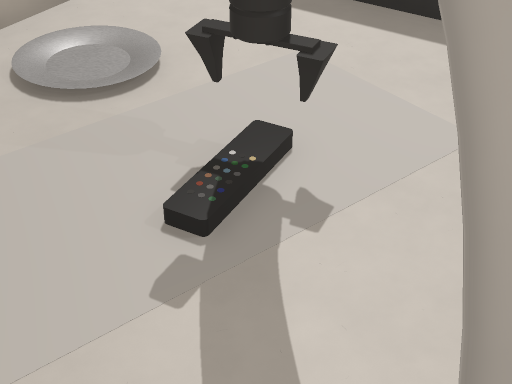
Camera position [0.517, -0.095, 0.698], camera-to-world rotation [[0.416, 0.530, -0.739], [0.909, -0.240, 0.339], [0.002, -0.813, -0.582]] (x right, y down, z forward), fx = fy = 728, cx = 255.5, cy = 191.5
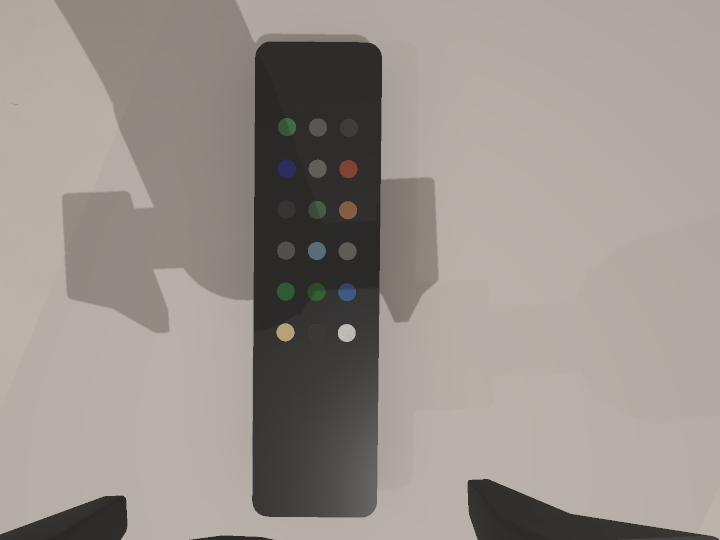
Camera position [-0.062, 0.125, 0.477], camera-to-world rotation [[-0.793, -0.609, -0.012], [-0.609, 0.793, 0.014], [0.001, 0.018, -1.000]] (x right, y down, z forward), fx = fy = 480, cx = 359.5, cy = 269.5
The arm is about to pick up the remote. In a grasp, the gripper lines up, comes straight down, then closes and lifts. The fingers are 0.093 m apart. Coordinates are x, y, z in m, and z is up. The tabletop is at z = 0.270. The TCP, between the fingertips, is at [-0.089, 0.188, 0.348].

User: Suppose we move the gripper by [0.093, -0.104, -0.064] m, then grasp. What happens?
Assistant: It's held firmly, and lifts cleanly.
